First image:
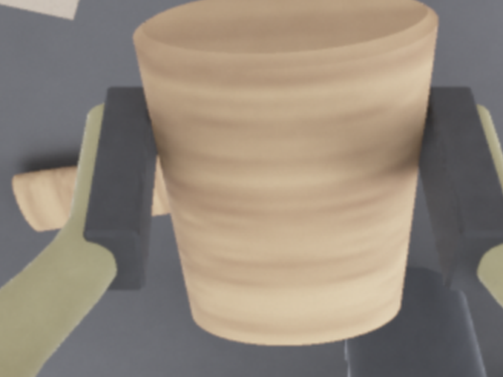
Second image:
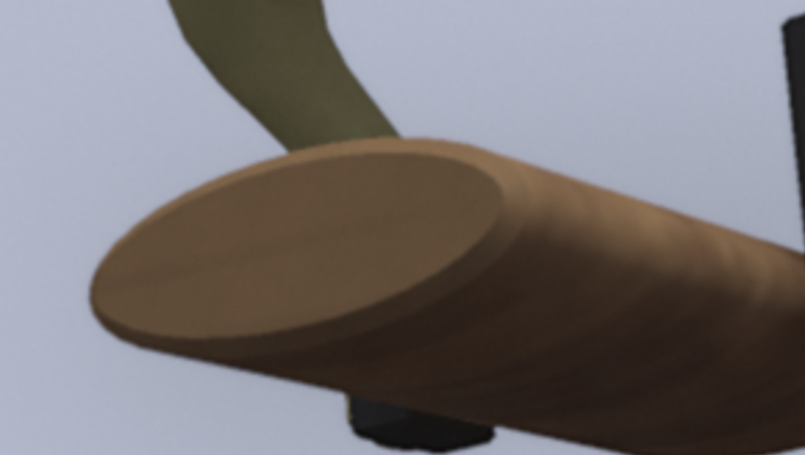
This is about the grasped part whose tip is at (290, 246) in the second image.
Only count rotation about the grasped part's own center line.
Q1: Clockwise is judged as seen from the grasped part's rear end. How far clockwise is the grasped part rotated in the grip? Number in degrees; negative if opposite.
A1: -1
